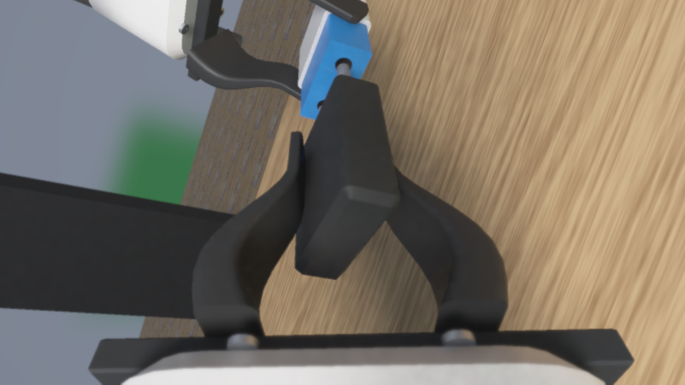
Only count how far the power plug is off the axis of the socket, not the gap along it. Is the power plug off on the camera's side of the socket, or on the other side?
the other side
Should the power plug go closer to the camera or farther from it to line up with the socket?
Closer
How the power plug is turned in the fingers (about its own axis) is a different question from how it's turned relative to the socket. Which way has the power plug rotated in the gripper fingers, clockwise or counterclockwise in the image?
Clockwise
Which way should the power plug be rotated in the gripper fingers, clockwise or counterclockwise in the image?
Counterclockwise
